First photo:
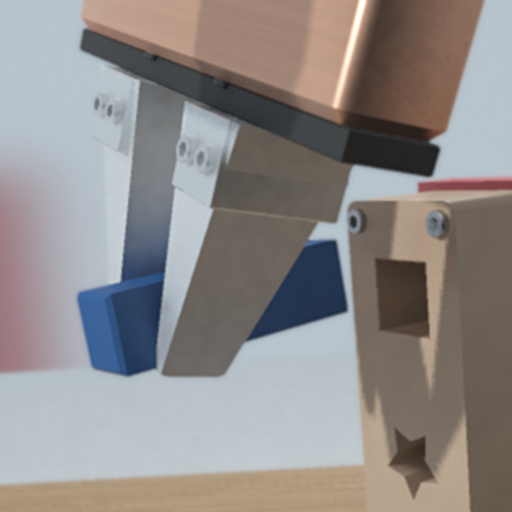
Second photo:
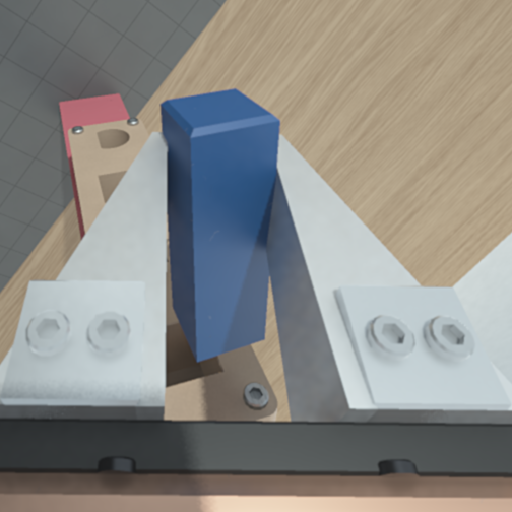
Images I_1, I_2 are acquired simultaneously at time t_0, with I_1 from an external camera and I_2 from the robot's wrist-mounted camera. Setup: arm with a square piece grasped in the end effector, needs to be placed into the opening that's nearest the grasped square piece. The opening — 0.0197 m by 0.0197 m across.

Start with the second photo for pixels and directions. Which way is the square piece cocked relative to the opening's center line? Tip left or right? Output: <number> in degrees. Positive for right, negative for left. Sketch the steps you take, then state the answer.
Tip at (216, 326)
50 mm back along its center line: (216, 163)
If it were straight, that would be at (221, 172)
The difference has a component of 4.5 px left
At about 4.68 px/mm, that's 4.5 / 4.68 = 1.0 mm
Its rear end leans asin(1.0 / 50) = 1° that way, so its tip points right
Answer: 1

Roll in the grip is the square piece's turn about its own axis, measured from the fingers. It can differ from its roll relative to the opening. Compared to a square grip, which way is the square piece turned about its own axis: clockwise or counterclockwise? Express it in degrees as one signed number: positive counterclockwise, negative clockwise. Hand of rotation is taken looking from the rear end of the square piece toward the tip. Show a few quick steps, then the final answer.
Across its tip, its midline runs from (188, 335) to (244, 317)
Square in the fingers, that would run from (186, 327) to (247, 325)
So it's rolled about 18° counterclockwise
Answer: 18

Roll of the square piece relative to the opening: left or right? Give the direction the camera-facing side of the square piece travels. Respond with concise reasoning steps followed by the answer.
Across its tip, its midline runs from (188, 335) to (244, 317)
Matched to the opening, that would run from (187, 333) to (244, 318)
So it's rolled about 3° right
Answer: right

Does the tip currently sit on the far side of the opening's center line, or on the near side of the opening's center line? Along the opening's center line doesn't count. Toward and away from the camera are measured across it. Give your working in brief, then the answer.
The second photo: tip at (216, 326), opening at (180, 350)
The first photo: tip at (324, 274), opening at (401, 298)
Let g be the gap along the axis, d the offset away from the second photo's camera, and s the offset to the right in the second photo
s ≈ 10.4 mm
In the second photo it looks 5.7 mm out along the axis: 0.57 g + 0.82 d - 0.05 s = 5.7
In the first photo it looks -9.8 mm across the axis (down is positive): 0.86 d - 0.51 s = -9.8
Solving: g = 18.4 mm, d = -5.2 mm
Answer: near side

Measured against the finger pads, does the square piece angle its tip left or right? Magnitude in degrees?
4 degrees right

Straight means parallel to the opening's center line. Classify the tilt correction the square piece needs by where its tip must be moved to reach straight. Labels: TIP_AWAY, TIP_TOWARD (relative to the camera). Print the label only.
TIP_AWAY

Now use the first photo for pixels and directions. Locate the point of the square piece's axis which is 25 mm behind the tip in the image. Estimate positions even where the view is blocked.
(242, 296)

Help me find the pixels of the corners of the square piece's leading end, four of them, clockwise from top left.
(300, 243), (337, 242), (348, 306), (311, 304)

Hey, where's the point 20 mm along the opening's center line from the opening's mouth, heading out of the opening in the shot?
(340, 310)

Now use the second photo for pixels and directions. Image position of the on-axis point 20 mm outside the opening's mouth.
(178, 305)

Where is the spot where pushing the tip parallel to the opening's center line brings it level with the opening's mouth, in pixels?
(215, 367)

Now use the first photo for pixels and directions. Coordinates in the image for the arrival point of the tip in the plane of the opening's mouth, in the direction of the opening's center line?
(379, 264)

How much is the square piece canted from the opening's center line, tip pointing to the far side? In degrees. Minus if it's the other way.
-1
